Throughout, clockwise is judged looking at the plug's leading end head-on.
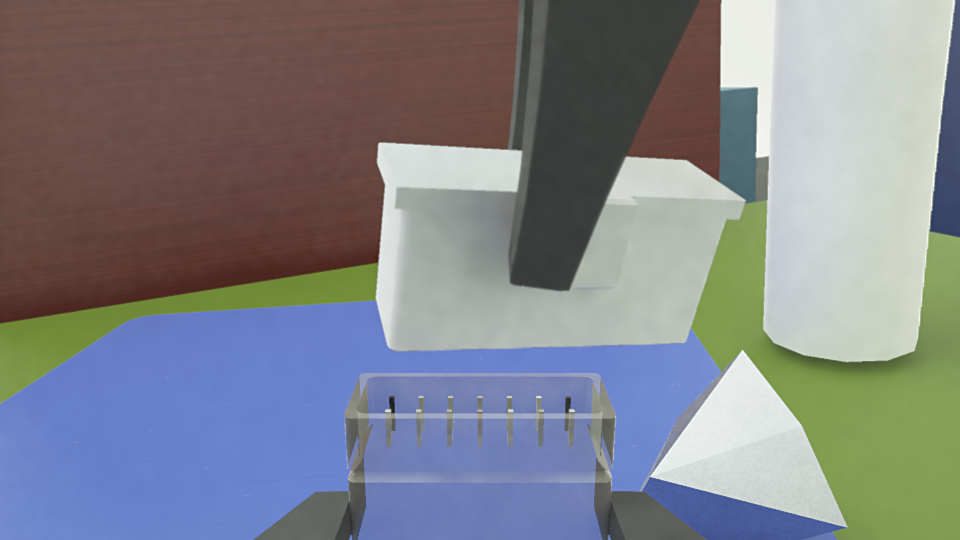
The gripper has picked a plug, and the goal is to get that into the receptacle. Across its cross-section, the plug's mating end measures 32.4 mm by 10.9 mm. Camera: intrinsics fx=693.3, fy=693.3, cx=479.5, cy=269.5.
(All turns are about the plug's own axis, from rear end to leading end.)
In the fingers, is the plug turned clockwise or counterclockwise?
Clockwise
